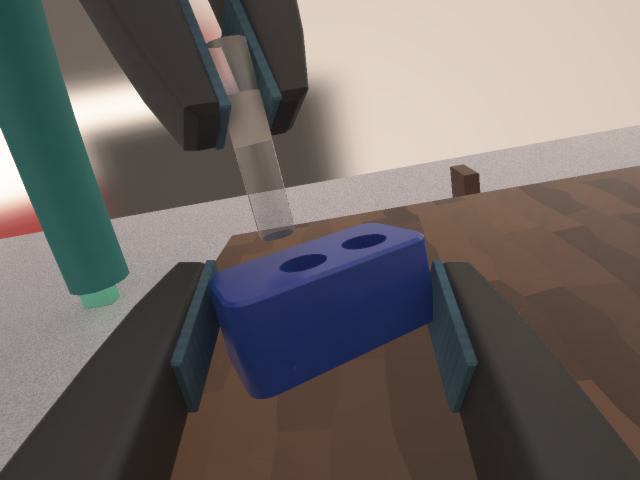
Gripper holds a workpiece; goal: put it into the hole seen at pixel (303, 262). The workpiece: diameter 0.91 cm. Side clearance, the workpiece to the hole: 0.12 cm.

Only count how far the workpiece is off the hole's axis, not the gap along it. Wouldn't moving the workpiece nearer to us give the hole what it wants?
Yes

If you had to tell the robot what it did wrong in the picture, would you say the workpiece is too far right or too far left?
I'd say it's too far left.

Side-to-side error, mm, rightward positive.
-4.3 mm

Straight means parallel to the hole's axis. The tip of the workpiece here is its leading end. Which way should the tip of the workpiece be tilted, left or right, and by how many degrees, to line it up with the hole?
Left, 2 degrees

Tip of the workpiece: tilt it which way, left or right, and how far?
2° to the left
